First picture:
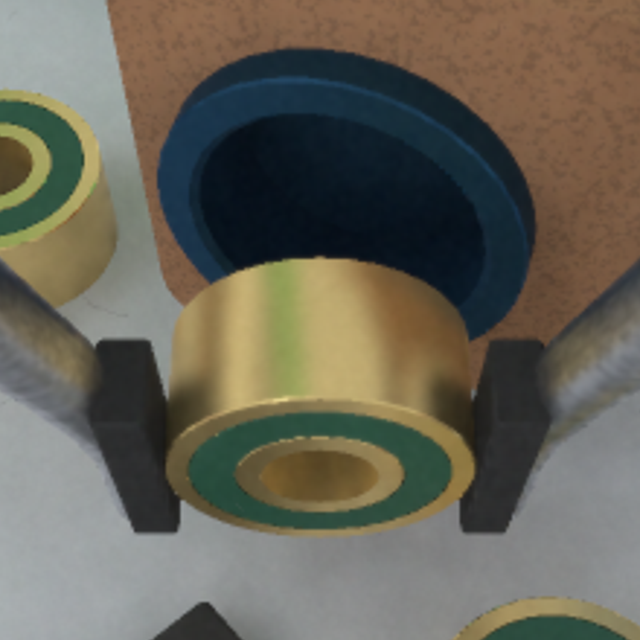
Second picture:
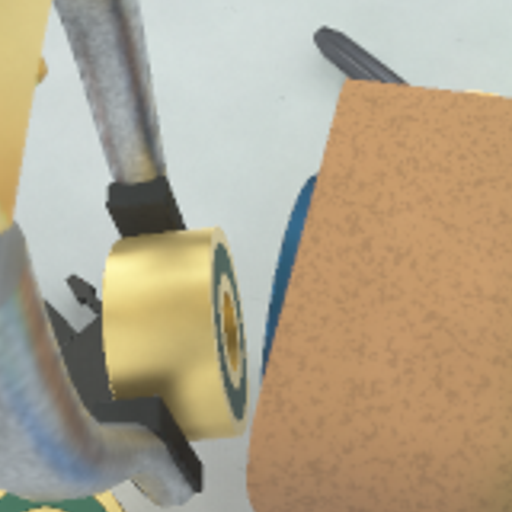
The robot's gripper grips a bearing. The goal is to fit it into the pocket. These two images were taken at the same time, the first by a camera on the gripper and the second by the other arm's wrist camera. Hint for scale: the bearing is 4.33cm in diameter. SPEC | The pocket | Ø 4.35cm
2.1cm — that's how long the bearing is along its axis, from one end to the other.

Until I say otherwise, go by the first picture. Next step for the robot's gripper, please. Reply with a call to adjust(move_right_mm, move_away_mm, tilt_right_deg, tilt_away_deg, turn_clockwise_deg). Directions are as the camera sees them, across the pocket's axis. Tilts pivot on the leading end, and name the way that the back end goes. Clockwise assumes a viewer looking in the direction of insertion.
adjust(-3.1, -7.1, -16, 1, 0)
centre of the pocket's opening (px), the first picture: [337, 240]
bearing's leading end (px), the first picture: [319, 351]
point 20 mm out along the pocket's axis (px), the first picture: [297, 348]
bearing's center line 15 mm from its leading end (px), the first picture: [319, 441]
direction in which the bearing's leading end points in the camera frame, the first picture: [0.00, -0.92, 0.40]
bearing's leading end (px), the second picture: [230, 331]
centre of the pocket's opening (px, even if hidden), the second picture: [298, 316]
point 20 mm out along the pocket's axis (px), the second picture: [200, 301]
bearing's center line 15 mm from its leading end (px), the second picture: [159, 339]
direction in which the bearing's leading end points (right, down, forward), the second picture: [0.99, -0.12, -0.08]
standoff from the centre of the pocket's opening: 14.5 mm
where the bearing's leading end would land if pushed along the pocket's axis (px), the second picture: [299, 342]
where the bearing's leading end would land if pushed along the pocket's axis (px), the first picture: [346, 276]
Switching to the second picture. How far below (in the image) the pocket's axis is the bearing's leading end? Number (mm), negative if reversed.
4.9
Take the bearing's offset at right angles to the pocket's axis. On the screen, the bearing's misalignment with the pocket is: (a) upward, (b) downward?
(b) downward
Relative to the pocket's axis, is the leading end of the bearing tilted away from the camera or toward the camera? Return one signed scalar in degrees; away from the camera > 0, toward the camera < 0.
6
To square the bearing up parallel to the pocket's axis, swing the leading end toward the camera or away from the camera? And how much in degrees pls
6° toward
